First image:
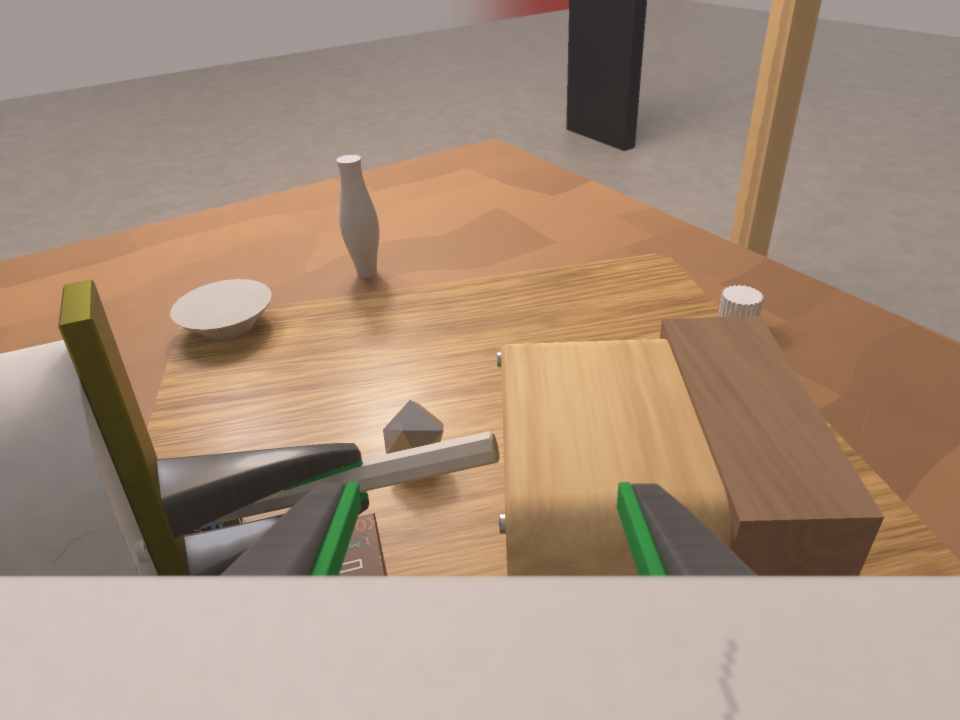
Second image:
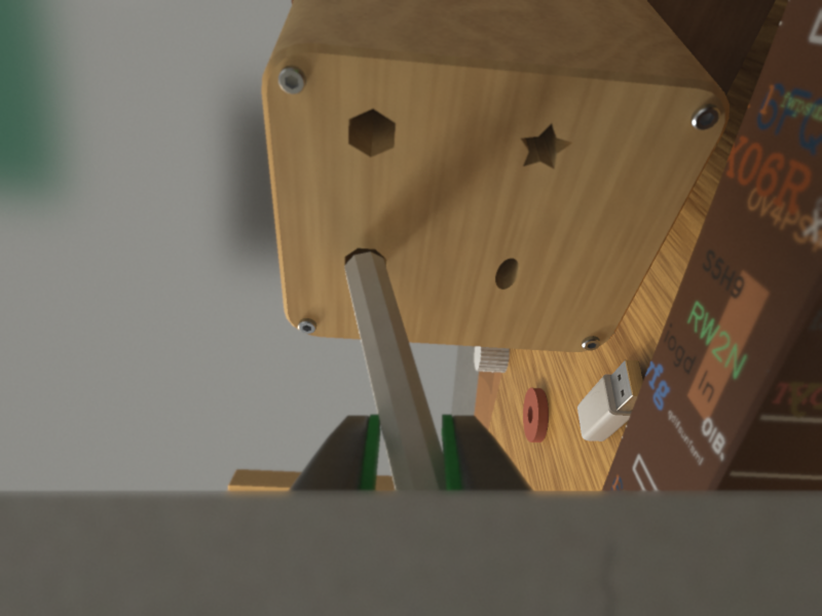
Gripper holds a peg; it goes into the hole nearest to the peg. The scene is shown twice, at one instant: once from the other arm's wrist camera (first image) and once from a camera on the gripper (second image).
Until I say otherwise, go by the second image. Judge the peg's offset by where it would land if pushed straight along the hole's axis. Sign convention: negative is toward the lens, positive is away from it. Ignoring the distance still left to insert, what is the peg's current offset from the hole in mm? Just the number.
-1.4

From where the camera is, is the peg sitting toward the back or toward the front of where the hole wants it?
front

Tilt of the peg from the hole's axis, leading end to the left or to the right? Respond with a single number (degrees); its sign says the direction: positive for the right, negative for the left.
-13.3

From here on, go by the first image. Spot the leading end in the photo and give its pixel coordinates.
x=495, y=446

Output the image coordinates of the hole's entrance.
x=504, y=443

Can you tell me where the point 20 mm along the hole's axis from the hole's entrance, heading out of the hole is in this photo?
x=430, y=445

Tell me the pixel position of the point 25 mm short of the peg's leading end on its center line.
x=407, y=465

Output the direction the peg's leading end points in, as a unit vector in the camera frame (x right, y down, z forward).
[0.96, -0.23, -0.14]

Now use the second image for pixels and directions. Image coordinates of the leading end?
x=364, y=266

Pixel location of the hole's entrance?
x=365, y=264

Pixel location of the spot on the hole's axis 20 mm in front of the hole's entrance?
x=359, y=335

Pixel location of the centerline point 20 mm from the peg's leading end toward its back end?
x=383, y=337

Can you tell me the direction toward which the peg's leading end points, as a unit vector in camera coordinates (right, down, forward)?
[-0.23, -0.71, 0.67]

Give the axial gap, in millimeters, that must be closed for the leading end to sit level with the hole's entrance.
2.2 mm

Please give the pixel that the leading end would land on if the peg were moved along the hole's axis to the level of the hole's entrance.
x=364, y=259

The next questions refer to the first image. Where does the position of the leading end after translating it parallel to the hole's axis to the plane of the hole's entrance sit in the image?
x=504, y=446
